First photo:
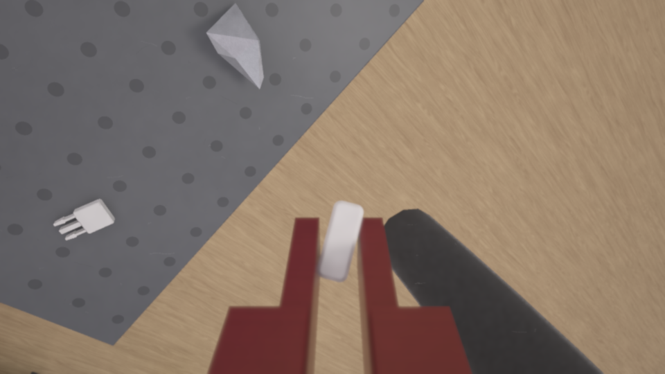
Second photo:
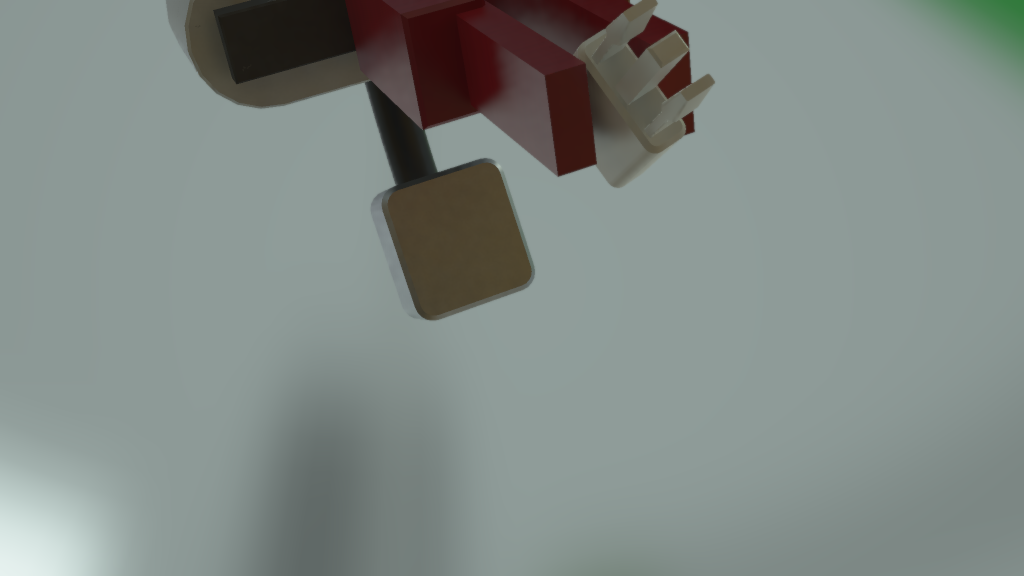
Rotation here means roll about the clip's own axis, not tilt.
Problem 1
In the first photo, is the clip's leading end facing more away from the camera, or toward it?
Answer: Away
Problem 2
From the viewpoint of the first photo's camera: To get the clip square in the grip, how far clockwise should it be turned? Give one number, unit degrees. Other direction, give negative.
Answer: -15
